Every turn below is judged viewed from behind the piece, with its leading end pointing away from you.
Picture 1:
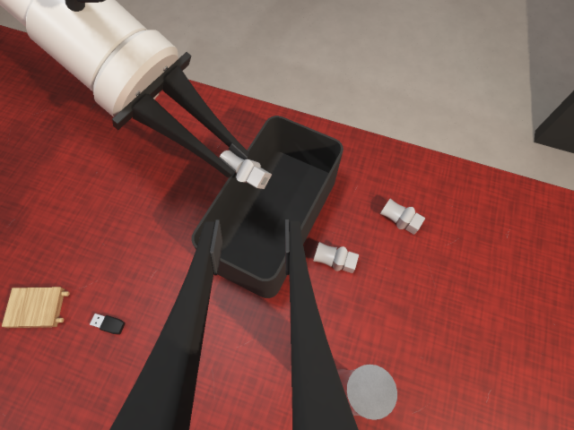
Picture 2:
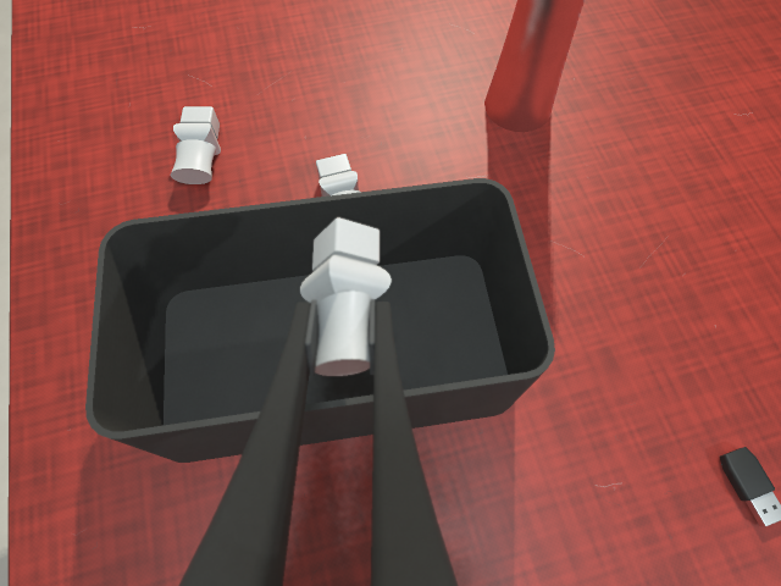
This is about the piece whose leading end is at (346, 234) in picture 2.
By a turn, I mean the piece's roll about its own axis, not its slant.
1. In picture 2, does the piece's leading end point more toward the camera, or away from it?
Away

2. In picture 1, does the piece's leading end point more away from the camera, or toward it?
Toward

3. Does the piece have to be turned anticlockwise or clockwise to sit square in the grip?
Anticlockwise
